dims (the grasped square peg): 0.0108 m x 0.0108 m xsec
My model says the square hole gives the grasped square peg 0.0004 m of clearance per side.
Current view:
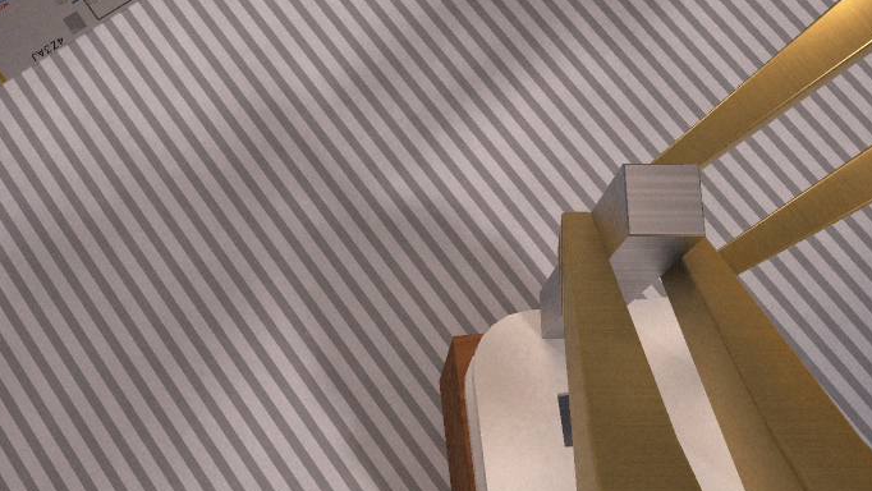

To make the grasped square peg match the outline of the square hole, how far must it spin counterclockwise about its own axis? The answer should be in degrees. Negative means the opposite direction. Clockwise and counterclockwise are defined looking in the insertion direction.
5.6
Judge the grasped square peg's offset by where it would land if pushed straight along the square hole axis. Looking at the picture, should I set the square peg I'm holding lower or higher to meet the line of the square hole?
lower
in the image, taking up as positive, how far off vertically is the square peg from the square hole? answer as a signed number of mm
+22.7 mm
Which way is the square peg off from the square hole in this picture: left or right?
left
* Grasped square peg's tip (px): x=564, y=315
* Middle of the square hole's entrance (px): x=587, y=417
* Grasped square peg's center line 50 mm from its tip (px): x=616, y=255
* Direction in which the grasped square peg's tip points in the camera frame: [0.00, 0.27, 0.96]
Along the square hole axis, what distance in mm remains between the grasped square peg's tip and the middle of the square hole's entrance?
Can't tell exactly from nearly end-on: about 0 to 17 mm. A look from the side would settle it.
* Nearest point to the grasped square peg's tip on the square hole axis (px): x=587, y=417
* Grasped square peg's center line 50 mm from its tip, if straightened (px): x=616, y=255
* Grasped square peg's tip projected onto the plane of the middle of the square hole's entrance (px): x=564, y=315
